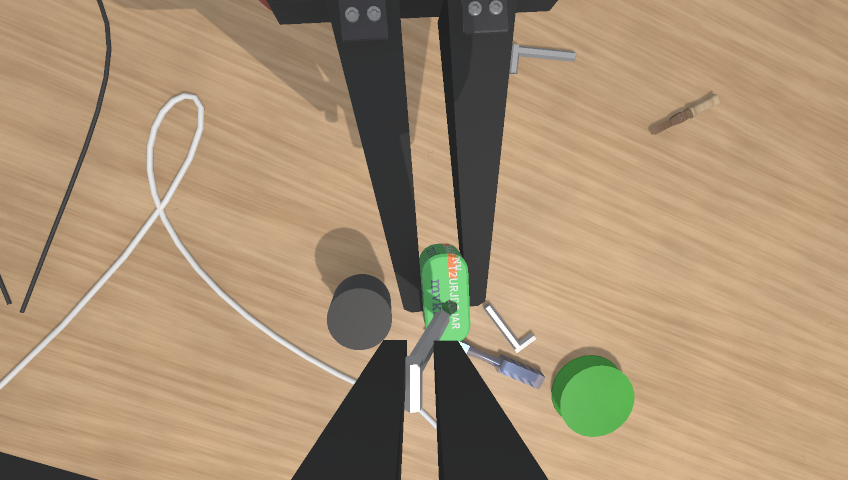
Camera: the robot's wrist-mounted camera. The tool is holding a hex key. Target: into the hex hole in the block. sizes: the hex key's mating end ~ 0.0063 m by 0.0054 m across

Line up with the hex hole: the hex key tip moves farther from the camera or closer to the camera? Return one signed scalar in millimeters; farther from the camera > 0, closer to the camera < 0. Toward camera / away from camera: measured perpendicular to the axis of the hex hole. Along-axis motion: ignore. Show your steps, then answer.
Leading end at (442, 316), hex hole at (449, 307)
Gap along the axis ≈ 3.5 mm
Pushed straight in, it lands at (441, 313)
Its miss has a component of 2.6 px farther from the camera
Scale that way ≈ 2.32 px/mm
Offset = 2.6 / 2.32 = 1.1 mm
Answer: -1.1
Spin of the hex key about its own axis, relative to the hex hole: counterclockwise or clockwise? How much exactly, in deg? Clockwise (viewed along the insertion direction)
Clockwise, 4°
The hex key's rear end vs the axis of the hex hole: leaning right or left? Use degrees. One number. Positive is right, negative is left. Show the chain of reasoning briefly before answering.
Leading end at (442, 316)
30 mm back along its center line: (421, 354)
If it were straight, that would be at (454, 354)
The difference has a component of 31.8 px left
At about 3.03 px/mm, that's 31.8 / 3.03 = 10.5 mm
Its rear end leans asin(10.5 / 30) = 20° that way, so its leading end points right
Answer: -20
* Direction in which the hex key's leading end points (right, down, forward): [0.27, -0.26, 0.93]
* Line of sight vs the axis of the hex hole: 25°
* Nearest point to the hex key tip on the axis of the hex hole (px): (451, 311)
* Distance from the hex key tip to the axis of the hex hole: 3.9 mm
